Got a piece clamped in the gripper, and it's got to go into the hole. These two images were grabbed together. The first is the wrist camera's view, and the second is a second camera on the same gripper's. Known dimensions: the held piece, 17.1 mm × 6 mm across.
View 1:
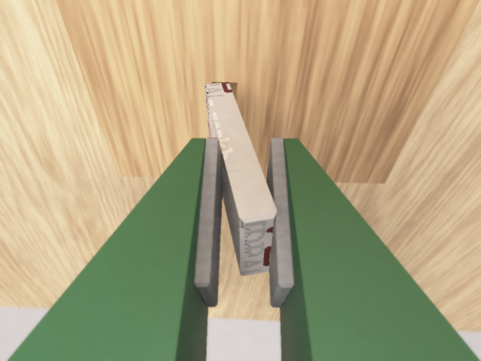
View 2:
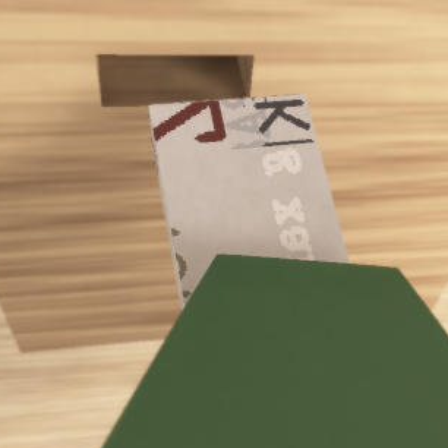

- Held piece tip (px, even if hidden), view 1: [218, 111]
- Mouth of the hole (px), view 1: [224, 110]
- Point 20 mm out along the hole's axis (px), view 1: [221, 157]
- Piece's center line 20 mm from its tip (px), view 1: [232, 160]
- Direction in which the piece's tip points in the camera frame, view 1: [-0.20, -0.68, 0.70]
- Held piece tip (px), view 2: [226, 113]
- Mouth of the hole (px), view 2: [177, 81]
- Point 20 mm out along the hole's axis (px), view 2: [198, 205]
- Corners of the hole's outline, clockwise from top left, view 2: [94, 54], [254, 55], [249, 105], [101, 107]
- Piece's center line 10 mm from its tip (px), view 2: [242, 189]
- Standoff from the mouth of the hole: 7.5 mm
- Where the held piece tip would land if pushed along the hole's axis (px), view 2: [216, 70]
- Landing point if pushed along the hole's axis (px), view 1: [219, 96]
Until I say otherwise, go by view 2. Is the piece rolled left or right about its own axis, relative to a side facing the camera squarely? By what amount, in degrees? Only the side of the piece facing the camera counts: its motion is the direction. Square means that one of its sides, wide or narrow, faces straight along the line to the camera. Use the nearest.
Right, 12°
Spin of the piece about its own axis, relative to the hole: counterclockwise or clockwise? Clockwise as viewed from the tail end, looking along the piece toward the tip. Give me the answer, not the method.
Counterclockwise
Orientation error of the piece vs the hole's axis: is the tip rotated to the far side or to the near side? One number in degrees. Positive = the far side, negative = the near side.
-13
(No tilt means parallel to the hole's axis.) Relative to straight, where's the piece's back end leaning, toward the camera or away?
It's leaning away from the camera.
